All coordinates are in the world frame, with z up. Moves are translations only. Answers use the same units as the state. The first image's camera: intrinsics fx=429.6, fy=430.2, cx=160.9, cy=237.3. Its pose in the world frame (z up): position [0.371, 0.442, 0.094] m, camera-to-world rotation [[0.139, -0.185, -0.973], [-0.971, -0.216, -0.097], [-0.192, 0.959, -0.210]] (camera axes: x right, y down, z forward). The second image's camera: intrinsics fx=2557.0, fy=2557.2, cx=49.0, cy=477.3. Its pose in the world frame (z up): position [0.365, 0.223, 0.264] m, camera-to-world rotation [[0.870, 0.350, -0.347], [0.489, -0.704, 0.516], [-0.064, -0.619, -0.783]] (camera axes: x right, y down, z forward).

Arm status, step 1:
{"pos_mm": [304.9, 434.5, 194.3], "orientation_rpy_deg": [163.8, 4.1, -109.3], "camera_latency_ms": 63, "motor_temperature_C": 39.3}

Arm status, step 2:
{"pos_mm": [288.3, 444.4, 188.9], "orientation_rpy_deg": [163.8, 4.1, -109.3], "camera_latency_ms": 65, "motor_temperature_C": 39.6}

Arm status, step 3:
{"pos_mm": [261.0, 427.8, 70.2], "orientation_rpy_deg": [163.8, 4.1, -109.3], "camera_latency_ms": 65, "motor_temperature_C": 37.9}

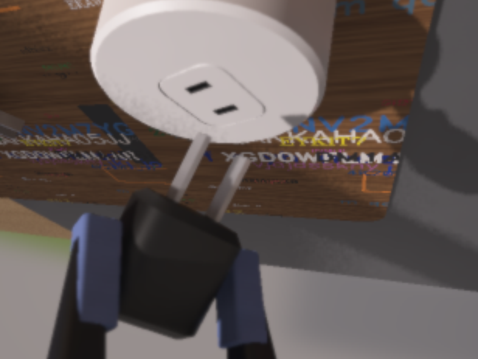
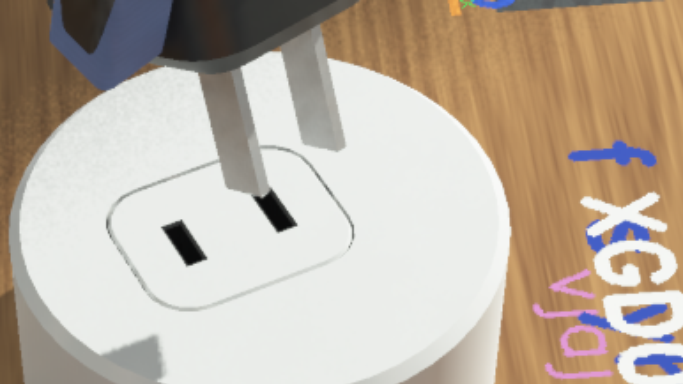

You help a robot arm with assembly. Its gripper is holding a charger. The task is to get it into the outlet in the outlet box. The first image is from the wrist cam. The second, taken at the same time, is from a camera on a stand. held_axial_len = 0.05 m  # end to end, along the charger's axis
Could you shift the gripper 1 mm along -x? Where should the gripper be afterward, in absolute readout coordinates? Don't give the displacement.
[260.0, 427.8, 70.2]

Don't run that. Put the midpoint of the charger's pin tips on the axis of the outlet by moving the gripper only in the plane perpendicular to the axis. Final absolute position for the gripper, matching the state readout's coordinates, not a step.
[251.2, 431.6, 70.2]

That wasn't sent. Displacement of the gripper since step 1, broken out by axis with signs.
[-43.9, -6.7, -124.1]
